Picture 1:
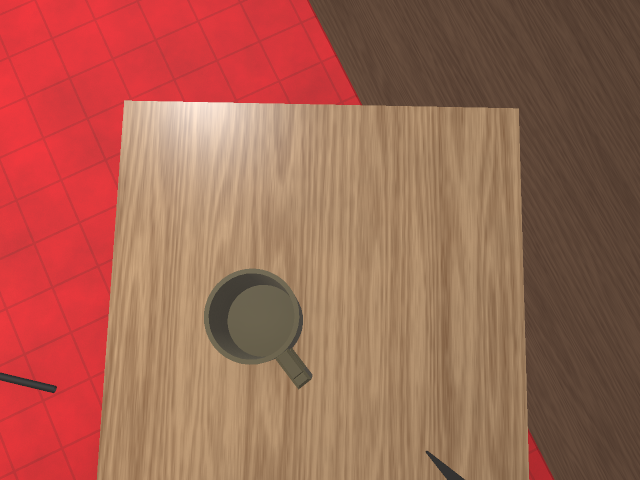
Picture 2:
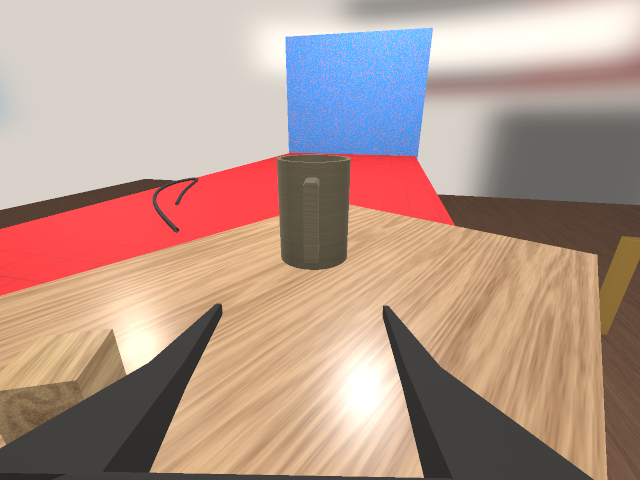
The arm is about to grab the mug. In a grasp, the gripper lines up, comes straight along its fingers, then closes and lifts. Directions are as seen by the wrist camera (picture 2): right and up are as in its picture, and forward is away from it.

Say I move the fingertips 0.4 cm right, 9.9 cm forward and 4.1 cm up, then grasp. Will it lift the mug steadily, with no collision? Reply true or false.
true

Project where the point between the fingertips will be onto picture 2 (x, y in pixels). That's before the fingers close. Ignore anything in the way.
(314, 230)

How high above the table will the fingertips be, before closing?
4.6 cm
